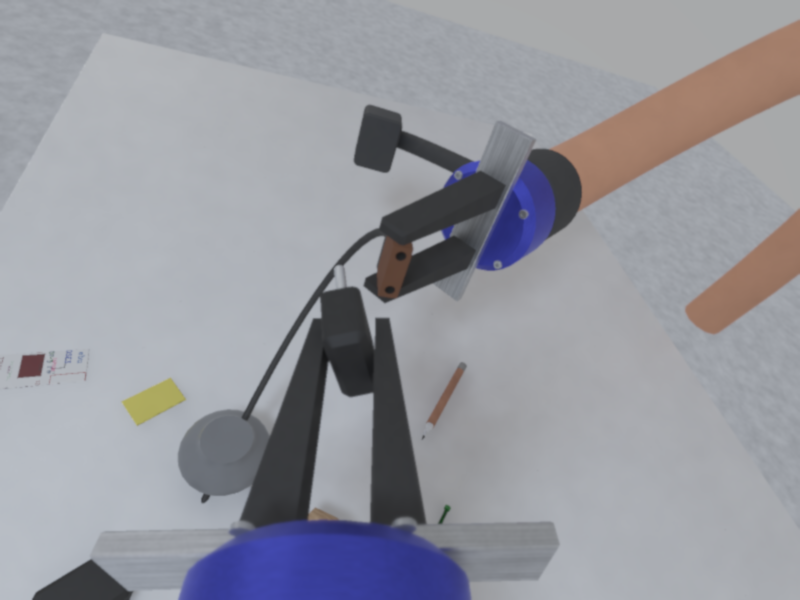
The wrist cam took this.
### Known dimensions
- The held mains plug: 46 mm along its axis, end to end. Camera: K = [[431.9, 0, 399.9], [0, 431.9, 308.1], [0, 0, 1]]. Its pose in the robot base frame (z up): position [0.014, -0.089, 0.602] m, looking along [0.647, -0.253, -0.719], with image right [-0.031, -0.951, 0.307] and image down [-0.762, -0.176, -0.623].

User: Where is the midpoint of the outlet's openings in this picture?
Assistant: x=395, y=273

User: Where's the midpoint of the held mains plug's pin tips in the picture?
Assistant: x=344, y=285

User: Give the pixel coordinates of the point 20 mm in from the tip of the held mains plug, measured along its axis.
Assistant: x=348, y=319

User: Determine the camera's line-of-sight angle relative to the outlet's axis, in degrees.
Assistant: 37.7

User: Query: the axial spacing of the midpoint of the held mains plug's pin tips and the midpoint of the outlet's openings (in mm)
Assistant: 6.2

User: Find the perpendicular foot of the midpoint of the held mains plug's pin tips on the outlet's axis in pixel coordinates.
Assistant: x=396, y=282

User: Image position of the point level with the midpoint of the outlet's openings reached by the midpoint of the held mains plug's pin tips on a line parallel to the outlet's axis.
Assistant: x=344, y=276

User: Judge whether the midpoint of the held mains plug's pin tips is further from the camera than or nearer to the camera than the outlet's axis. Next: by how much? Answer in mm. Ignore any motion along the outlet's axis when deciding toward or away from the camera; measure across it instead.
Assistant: 0.6 mm further

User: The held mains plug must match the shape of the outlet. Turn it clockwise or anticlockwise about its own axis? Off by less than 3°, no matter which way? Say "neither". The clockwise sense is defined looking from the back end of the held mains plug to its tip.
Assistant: Clockwise

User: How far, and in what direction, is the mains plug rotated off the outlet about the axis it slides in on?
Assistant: 21.9 degrees counterclockwise

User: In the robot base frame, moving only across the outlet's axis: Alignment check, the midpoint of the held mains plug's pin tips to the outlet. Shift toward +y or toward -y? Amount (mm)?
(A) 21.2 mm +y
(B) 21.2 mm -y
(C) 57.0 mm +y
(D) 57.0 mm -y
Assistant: B

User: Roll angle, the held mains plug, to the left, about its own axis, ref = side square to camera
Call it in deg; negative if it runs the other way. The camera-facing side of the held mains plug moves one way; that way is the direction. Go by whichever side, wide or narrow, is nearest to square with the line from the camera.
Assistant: +6.8

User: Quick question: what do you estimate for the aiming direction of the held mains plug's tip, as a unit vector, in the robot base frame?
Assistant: [0.99, 0.11, -0.10]

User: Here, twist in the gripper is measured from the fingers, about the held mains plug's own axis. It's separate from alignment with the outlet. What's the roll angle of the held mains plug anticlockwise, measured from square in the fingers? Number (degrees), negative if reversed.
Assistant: +7.2

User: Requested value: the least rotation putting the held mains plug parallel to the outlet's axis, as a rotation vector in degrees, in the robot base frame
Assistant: [-1, 2, -6]

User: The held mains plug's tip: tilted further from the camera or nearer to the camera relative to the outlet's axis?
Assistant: Nearer

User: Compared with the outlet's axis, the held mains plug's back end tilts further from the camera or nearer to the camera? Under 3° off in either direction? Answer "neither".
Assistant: Further

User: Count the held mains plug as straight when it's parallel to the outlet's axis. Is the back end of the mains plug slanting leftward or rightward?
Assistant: It slants rightward.

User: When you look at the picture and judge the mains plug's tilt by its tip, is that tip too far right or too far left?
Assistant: The tip is too far left.
